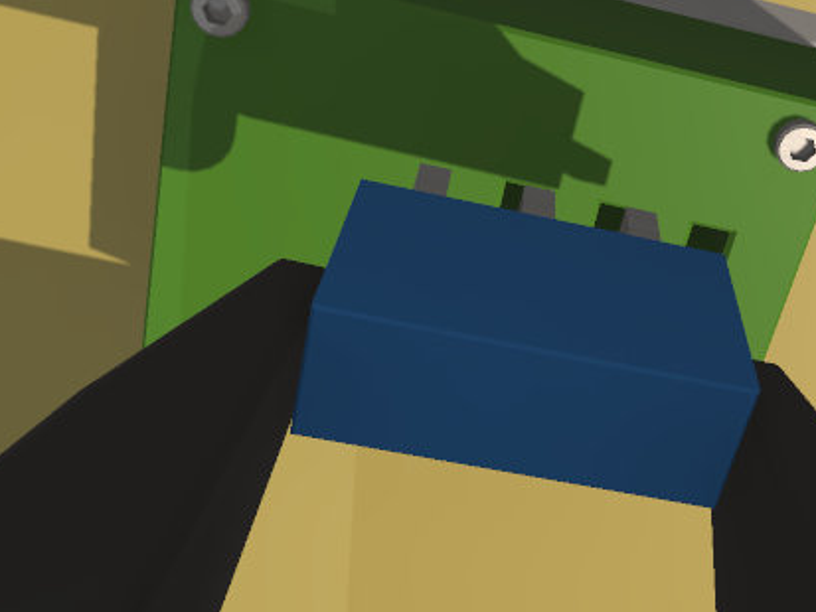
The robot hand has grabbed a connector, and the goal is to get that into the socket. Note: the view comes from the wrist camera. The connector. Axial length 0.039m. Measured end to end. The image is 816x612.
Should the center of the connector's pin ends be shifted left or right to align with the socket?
right
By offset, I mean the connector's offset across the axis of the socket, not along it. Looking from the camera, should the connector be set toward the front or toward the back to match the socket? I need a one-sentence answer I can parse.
It should be set toward the back.
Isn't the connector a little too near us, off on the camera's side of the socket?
Yes
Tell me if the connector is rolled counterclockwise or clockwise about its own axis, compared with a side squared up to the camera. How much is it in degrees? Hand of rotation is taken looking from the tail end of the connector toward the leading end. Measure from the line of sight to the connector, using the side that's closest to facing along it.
clockwise, 10°
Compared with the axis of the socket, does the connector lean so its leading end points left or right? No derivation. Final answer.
left
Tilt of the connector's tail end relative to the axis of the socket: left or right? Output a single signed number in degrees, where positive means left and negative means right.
-2
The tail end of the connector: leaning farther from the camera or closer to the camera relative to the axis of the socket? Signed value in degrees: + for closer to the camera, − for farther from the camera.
0
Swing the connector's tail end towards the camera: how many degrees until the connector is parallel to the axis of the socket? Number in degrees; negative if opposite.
0
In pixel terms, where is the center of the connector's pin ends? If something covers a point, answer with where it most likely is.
[536, 202]
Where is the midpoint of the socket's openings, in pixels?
[614, 226]
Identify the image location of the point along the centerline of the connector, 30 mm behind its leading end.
[527, 354]
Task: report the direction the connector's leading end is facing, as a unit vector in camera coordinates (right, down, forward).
[-0.03, -0.41, 0.91]
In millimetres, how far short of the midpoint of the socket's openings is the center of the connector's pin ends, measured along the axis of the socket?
9 mm
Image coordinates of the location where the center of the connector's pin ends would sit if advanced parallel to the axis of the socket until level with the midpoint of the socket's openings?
[540, 169]
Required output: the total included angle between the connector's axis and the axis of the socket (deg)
2°
